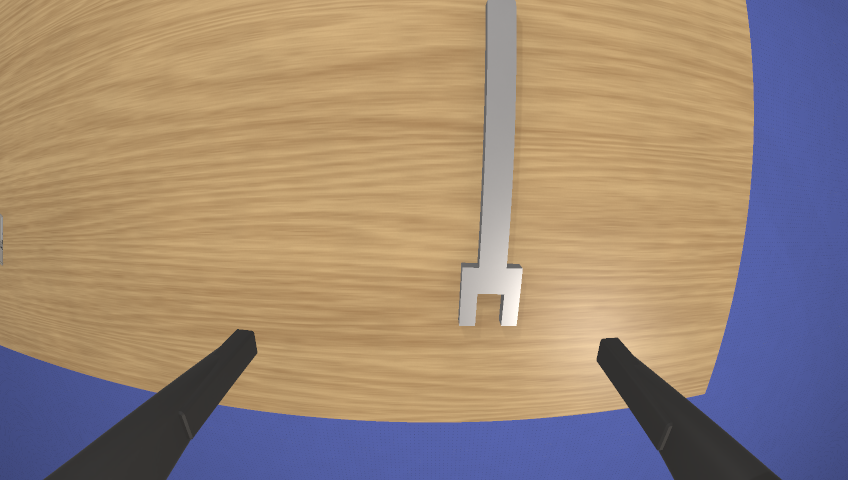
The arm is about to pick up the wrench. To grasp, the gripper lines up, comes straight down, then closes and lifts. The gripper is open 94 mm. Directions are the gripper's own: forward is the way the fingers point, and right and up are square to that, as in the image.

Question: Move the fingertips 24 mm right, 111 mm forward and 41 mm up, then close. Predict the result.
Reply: It's held firmly, and lifts cleanly.
